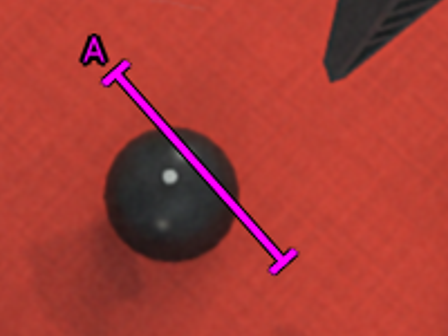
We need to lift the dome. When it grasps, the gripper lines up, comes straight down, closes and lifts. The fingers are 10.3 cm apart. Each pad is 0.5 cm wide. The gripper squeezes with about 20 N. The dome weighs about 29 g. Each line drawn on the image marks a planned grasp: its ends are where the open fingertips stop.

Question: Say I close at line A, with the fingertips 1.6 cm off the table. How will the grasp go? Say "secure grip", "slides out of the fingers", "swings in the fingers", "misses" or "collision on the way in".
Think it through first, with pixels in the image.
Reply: Open fingertips: (115, 73) and (283, 261)
Way in: clear.
The fingers overlap it by 1.1 cm from their tips.
They meet a corner or a slope.
That's too steep for friction to hold.
Answer: slides out of the fingers
